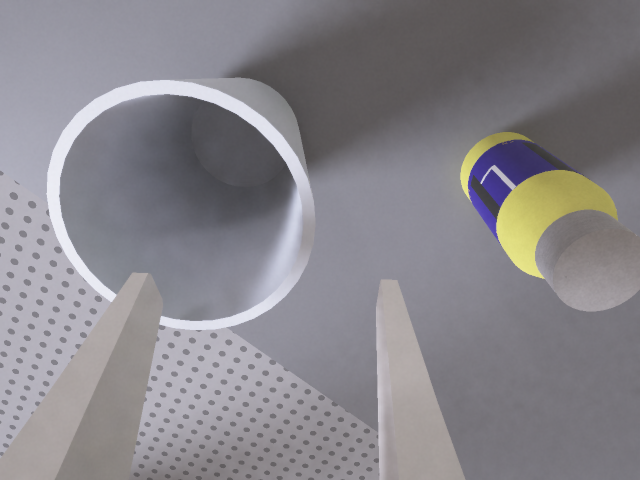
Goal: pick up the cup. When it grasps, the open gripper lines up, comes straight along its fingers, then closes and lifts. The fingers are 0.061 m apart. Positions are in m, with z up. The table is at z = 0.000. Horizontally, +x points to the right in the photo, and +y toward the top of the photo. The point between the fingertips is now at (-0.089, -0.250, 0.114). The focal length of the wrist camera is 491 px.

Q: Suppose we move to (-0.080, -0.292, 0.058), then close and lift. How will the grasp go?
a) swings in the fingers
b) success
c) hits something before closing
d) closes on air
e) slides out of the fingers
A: d

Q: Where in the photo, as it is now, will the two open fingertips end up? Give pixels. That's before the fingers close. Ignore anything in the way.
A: (237, 305) and (384, 309)

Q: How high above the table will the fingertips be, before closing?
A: 0.058 m
